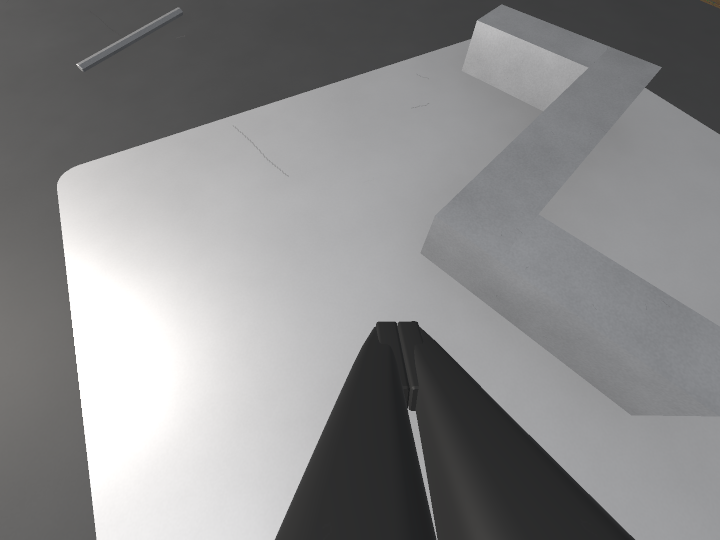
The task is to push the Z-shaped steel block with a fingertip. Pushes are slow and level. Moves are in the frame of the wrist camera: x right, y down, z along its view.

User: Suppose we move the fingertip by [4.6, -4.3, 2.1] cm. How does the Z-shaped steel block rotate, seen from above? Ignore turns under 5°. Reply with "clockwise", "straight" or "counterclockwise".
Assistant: straight
